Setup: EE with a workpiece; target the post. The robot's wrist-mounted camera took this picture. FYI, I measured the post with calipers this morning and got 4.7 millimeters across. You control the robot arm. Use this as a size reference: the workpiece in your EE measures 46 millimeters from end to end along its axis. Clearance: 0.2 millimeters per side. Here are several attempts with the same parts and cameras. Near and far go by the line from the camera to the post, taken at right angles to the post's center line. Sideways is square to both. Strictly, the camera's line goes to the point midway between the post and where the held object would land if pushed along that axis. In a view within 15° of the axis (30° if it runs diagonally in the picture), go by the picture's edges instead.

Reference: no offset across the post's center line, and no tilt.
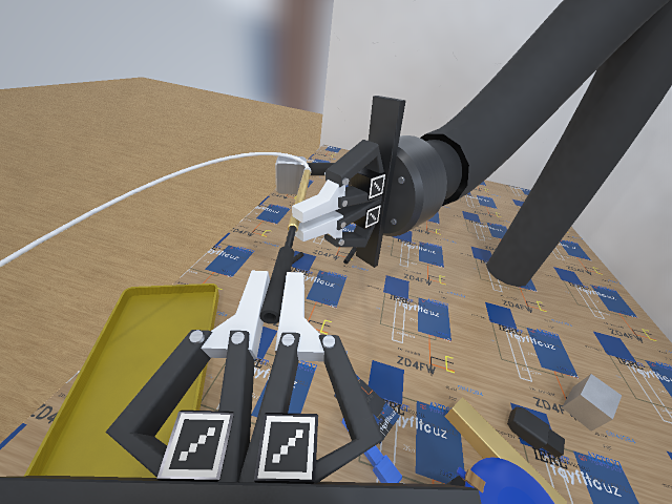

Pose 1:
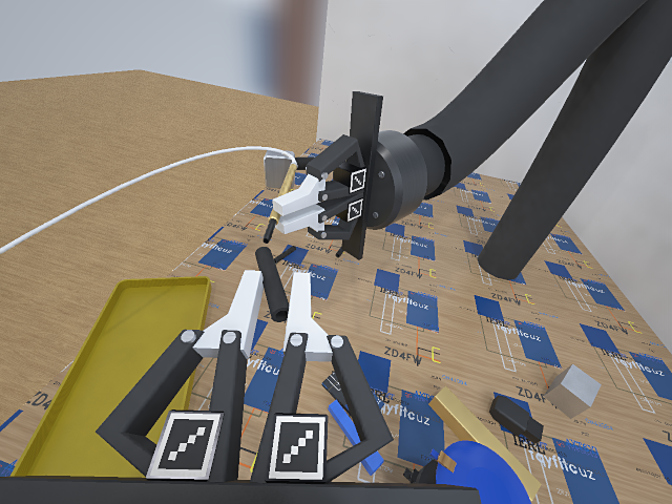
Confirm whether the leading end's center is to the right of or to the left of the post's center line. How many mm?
Right, 1 mm

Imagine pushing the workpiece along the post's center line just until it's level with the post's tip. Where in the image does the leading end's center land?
(267, 239)

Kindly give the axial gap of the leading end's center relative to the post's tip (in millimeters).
12 mm

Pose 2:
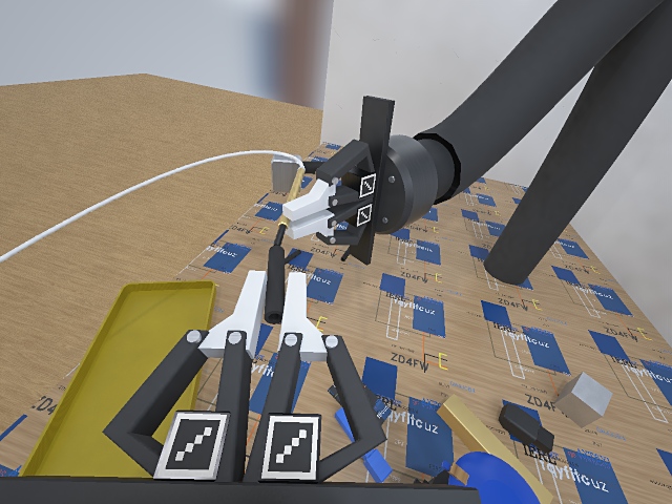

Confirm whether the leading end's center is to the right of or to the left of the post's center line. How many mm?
Right, 1 mm

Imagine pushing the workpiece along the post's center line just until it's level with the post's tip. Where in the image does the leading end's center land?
(279, 243)

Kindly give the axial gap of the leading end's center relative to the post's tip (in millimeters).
7 mm

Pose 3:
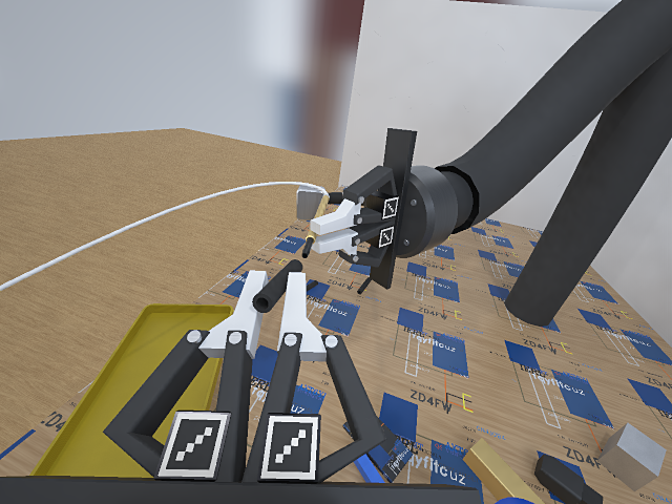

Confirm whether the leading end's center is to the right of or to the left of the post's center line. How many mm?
Left, 3 mm

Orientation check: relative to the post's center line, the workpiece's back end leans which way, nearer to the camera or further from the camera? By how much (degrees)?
Nearer, 8.5°

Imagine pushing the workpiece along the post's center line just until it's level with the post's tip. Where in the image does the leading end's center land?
(299, 256)

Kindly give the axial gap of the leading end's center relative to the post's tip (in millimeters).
12 mm

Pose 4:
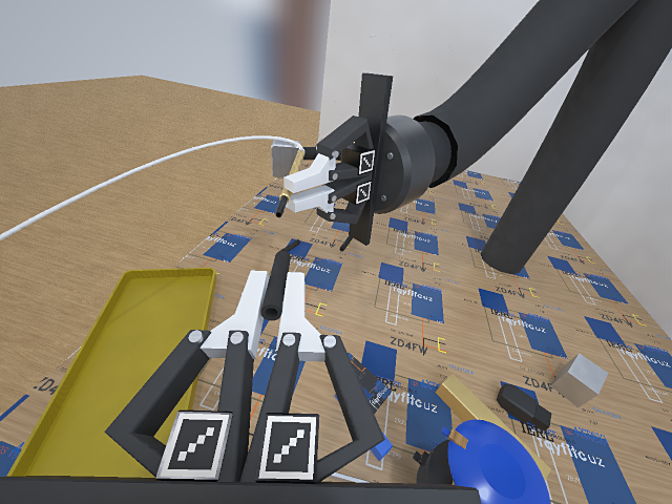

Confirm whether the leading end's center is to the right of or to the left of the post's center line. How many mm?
Right, 9 mm

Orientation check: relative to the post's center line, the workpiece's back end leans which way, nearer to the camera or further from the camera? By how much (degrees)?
Nearer, 8.2°

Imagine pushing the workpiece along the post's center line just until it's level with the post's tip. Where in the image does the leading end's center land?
(288, 236)

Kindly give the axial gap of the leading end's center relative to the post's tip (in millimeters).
21 mm

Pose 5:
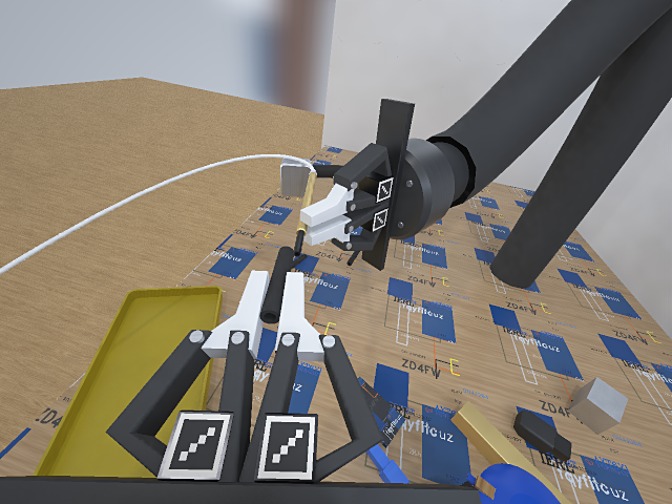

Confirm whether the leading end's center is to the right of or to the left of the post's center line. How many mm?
Left, 6 mm

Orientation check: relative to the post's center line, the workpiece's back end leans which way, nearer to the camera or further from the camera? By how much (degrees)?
0.0°

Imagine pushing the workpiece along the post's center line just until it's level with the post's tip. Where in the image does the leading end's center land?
(286, 251)

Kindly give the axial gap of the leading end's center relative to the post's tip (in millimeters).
0 mm

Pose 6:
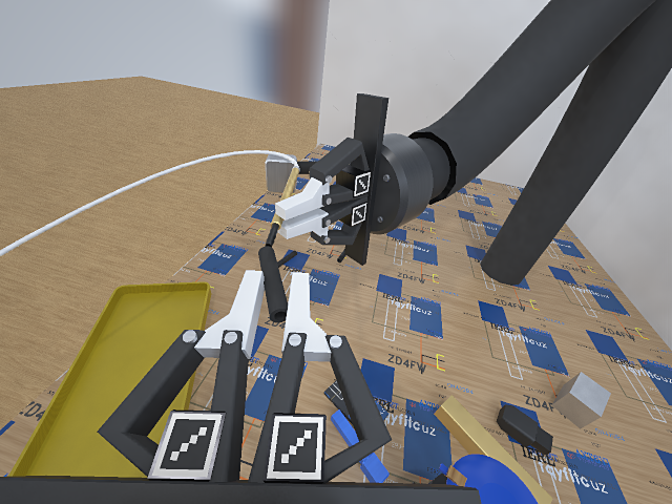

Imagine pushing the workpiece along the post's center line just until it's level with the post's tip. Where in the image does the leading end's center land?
(268, 246)

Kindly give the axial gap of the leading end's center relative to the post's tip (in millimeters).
6 mm

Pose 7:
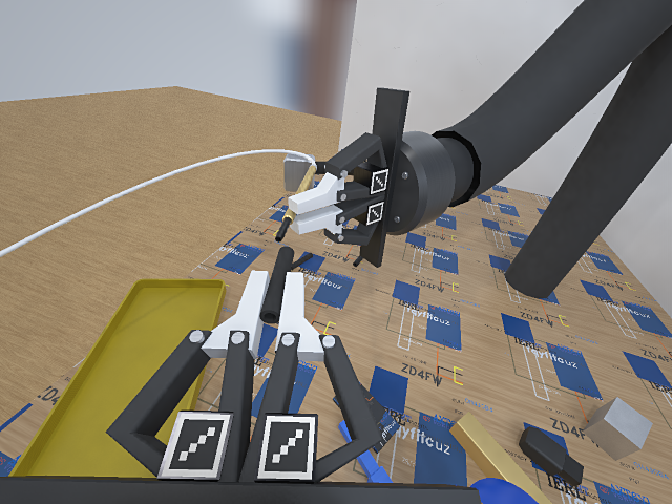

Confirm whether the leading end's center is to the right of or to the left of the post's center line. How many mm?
Right, 7 mm

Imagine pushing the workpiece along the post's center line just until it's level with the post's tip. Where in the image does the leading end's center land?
(287, 249)

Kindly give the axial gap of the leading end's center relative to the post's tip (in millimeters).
2 mm
